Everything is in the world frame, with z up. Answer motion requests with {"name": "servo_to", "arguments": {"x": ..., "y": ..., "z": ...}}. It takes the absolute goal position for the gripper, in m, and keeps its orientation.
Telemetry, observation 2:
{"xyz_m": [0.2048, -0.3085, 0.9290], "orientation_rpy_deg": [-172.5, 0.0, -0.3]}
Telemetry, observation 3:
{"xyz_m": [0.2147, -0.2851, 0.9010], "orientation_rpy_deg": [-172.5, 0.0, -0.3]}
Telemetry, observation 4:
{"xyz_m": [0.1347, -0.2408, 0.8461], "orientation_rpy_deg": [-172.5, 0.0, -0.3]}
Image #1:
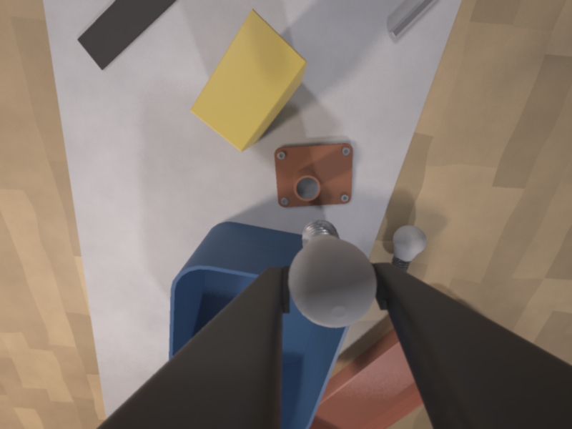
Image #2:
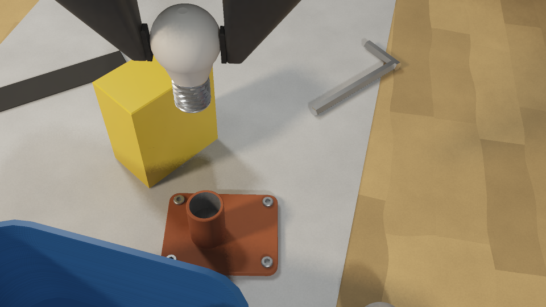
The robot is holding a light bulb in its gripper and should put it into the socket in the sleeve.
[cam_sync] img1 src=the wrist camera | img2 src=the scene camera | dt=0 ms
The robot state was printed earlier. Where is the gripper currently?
[0.1347, -0.2408, 0.8461]
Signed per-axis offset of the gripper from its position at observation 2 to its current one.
[-0.0701, 0.0677, -0.0829]
